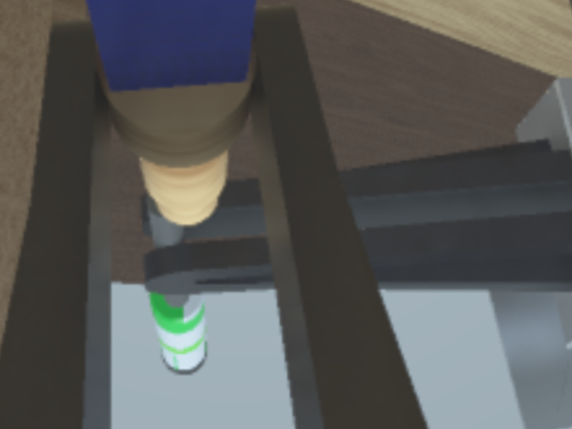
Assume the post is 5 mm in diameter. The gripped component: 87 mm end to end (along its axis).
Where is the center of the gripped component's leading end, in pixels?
[186, 193]
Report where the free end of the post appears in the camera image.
[164, 200]
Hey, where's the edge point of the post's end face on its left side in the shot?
[146, 202]
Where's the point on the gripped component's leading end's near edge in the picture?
[190, 224]
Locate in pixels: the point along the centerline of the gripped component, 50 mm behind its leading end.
[178, 82]
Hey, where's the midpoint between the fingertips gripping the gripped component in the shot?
[175, 44]
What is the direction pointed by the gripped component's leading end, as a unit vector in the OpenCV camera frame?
[-0.03, 0.40, 0.92]
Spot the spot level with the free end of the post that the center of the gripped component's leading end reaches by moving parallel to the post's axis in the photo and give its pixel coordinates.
[186, 197]
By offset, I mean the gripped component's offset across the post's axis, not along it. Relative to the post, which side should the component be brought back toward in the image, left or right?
Left
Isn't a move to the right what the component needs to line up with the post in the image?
No
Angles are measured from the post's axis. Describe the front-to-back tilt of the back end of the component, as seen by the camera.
Leaning toward the camera
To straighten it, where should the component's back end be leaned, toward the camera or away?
It should be leaned away from the camera.
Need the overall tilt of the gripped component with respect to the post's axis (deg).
5.2°
